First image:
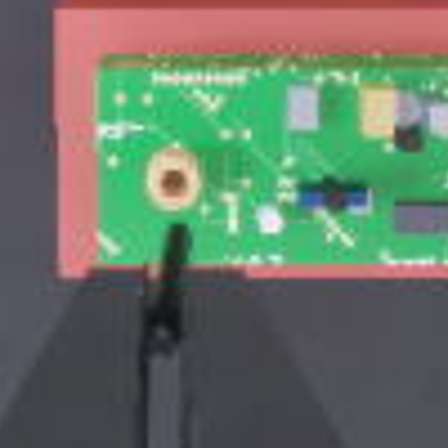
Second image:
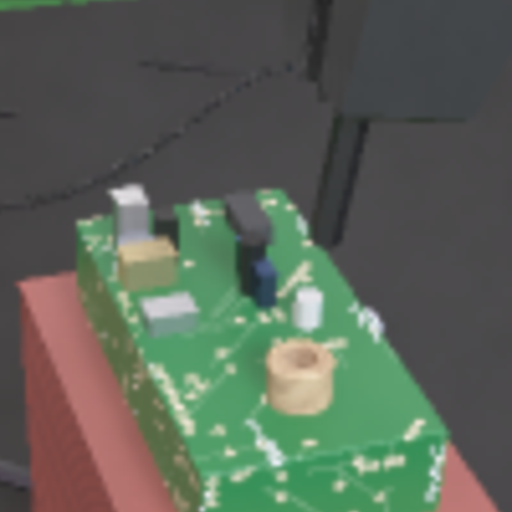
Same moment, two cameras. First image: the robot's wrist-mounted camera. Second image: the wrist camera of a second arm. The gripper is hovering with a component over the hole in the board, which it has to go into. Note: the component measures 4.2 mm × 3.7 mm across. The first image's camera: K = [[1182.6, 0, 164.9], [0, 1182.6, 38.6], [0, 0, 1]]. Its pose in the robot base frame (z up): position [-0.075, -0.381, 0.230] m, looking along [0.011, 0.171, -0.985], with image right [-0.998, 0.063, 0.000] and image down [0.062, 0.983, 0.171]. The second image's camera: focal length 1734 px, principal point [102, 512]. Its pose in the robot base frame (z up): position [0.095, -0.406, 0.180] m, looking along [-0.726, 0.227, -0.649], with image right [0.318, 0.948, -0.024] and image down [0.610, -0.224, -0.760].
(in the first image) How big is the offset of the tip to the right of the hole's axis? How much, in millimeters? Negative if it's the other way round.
+1

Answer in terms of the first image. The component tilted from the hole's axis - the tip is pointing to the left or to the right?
right

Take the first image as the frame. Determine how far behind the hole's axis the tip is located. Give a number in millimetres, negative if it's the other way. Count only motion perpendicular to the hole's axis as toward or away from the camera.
+2

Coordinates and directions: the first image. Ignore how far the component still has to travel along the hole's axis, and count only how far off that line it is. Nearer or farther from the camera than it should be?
farther

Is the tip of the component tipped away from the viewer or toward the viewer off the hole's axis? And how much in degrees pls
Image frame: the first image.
6 deg toward

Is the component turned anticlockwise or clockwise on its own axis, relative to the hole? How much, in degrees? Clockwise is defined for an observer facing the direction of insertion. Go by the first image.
Hard to tell from this view: somewhere between 17 deg clockwise and 22 deg anticlockwise. I'd look again from closer, or from another side.
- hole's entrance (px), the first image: [174, 184]
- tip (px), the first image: [179, 233]
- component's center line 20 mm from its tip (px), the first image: [168, 300]
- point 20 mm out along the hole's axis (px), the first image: [175, 225]
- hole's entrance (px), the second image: [300, 357]
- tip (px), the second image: [323, 242]
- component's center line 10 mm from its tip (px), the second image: [339, 172]
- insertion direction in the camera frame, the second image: [0.02, 0.76, 0.65]
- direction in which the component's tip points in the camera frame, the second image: [-0.11, 0.73, 0.68]
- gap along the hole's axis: 17 mm
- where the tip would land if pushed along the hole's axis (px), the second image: [316, 352]
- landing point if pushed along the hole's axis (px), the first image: [177, 198]
